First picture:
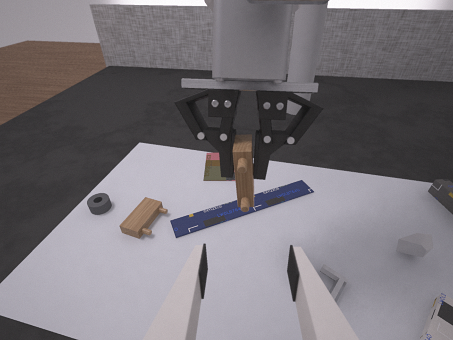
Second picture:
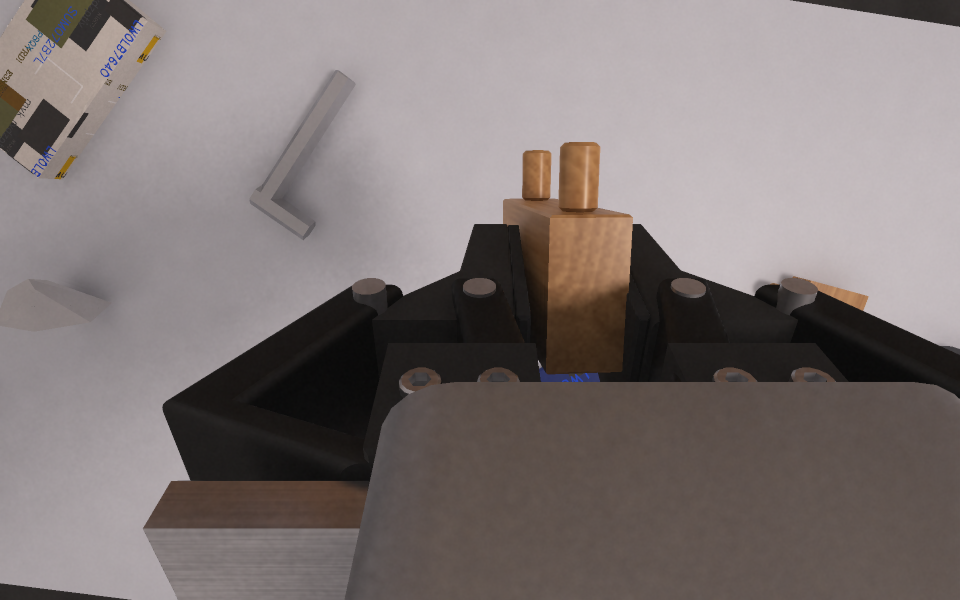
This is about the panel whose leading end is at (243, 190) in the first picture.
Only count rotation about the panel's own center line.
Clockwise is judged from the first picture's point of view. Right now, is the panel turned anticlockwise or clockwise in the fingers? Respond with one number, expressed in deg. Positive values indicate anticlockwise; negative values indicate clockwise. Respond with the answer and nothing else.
6

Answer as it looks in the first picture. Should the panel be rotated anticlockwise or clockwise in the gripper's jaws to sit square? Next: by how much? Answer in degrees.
6° clockwise
